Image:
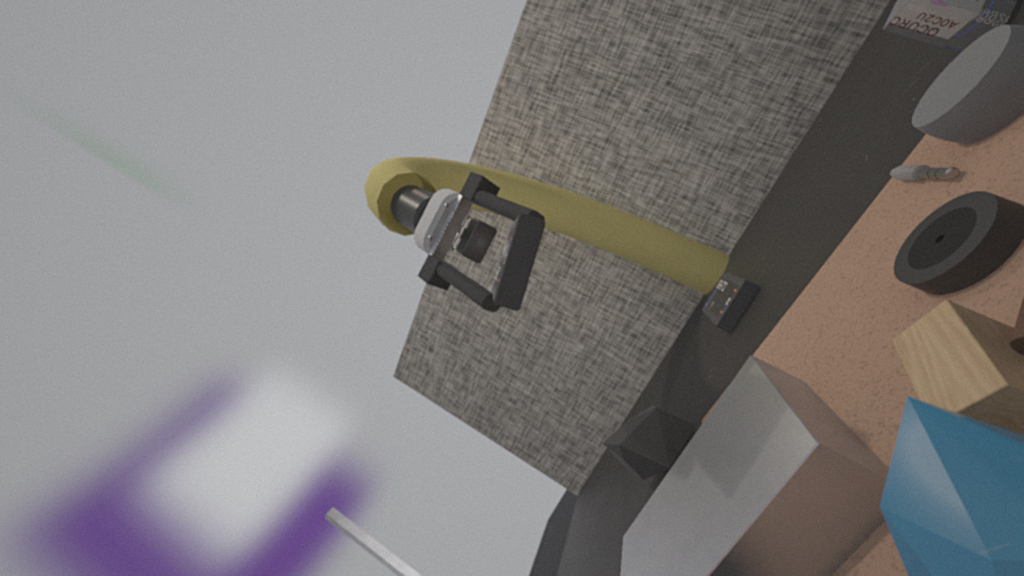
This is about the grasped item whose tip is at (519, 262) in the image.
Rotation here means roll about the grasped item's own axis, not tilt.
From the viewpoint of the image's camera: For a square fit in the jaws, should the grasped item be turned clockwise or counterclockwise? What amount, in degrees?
clockwise, 11°

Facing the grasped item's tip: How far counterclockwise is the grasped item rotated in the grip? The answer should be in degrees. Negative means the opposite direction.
11
